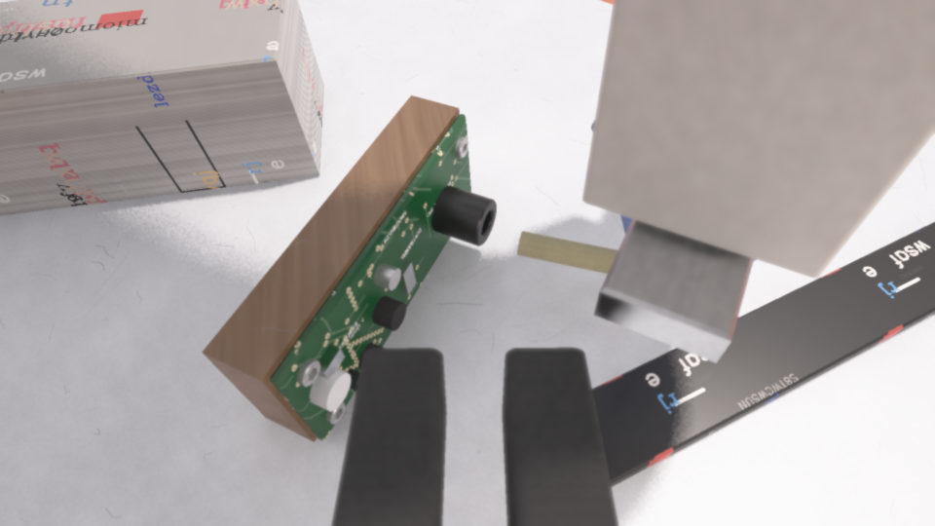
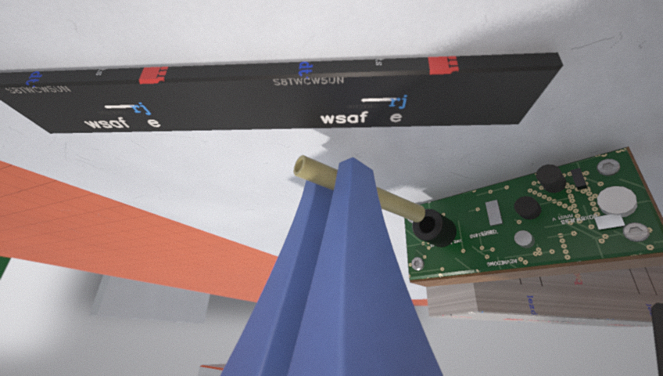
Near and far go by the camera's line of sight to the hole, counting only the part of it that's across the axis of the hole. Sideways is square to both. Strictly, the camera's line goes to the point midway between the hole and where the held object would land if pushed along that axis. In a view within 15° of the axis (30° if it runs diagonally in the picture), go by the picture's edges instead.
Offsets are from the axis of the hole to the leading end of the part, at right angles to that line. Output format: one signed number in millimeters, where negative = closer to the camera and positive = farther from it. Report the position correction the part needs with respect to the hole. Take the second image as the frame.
1.0
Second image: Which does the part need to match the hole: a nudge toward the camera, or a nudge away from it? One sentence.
It needs a nudge away from the camera.
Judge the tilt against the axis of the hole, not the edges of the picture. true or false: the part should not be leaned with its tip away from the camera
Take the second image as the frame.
false
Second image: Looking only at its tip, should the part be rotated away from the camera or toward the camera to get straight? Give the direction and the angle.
Away from the camera, 8.5°
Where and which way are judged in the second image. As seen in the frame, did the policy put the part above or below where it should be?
Above
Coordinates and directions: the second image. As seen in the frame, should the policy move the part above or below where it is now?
Below
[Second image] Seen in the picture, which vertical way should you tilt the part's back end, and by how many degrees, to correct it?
Up, 4.8°
